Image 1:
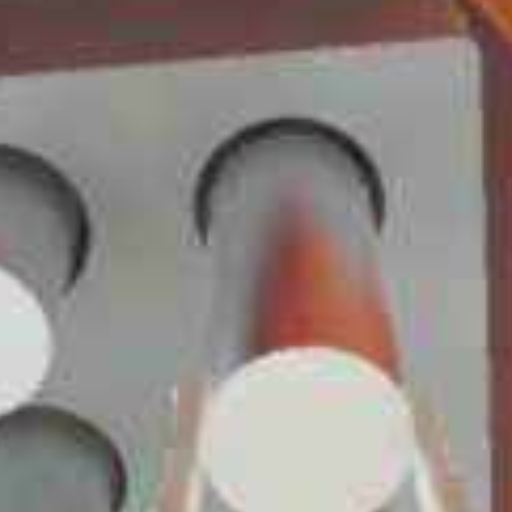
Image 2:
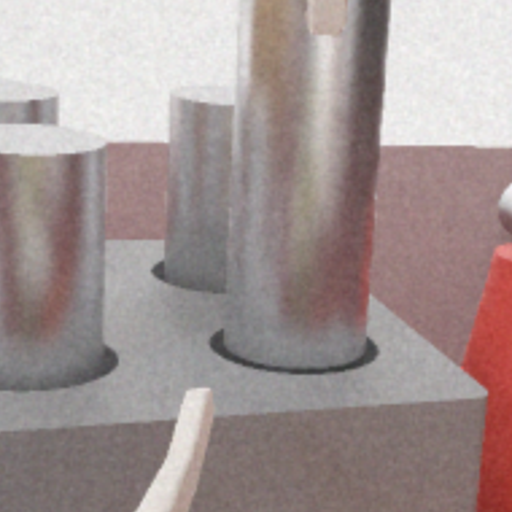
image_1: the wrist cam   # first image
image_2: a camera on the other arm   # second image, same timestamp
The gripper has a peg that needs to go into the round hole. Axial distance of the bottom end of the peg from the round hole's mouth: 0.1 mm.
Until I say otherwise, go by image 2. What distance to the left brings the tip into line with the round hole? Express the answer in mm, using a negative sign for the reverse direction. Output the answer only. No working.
0
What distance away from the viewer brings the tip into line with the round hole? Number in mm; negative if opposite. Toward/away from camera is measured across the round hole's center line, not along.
0
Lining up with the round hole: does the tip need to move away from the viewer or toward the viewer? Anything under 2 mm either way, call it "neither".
neither
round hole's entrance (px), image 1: (289, 207)
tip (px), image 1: (289, 208)
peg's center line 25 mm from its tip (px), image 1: (295, 279)
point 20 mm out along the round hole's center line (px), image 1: (293, 263)
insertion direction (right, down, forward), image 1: [-0.02, -0.45, 0.89]
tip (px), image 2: (294, 344)
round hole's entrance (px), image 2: (294, 345)
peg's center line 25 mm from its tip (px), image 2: (303, 202)
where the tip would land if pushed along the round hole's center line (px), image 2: (294, 345)
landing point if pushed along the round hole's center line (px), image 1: (289, 207)
